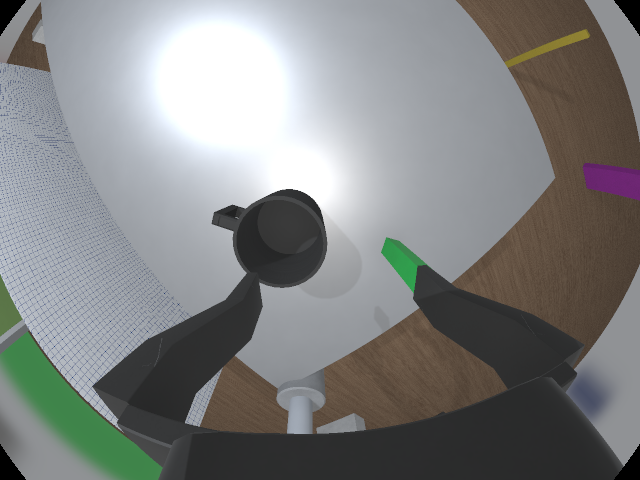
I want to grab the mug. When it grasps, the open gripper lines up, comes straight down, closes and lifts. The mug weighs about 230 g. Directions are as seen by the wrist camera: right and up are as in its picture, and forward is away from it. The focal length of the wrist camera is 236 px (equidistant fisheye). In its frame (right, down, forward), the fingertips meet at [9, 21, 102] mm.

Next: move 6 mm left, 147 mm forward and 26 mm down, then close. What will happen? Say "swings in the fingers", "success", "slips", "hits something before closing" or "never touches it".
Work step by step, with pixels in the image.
Open fingertips: [289, 285] and [355, 283]
Their height above the table: 58 mm
Way in: clear.
Between the pads: nothing. They close 5 mm to the side of it.
Answer: never touches it

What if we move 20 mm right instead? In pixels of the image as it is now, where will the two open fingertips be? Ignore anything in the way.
[304, 291] and [450, 280]

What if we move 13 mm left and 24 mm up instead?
[232, 235] and [390, 230]

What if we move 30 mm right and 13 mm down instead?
[326, 318] and [463, 303]

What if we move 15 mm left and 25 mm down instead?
[232, 338] and [381, 335]
